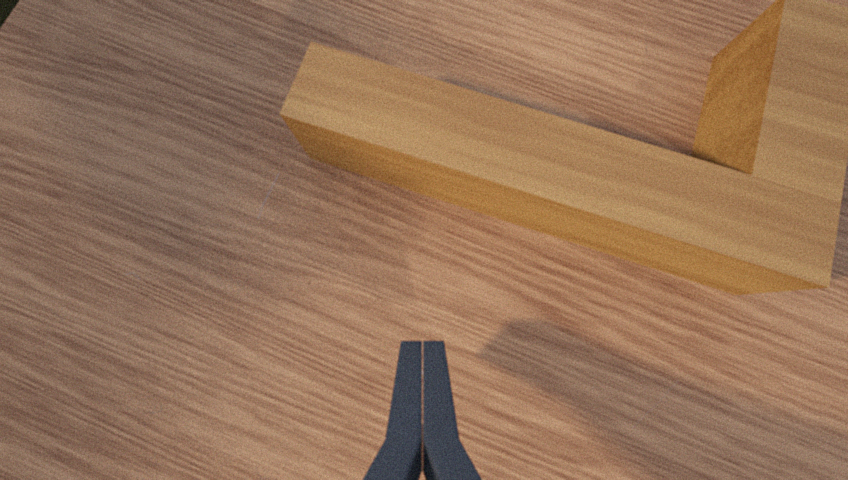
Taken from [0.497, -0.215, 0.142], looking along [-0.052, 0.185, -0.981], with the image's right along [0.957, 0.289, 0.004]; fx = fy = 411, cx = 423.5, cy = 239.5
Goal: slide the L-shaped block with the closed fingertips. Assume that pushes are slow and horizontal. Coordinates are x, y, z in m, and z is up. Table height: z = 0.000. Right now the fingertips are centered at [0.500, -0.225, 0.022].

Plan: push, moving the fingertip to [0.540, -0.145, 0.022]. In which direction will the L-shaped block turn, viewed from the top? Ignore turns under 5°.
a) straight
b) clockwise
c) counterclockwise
a

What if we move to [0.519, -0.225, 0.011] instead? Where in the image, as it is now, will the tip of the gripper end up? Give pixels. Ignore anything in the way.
[484, 373]
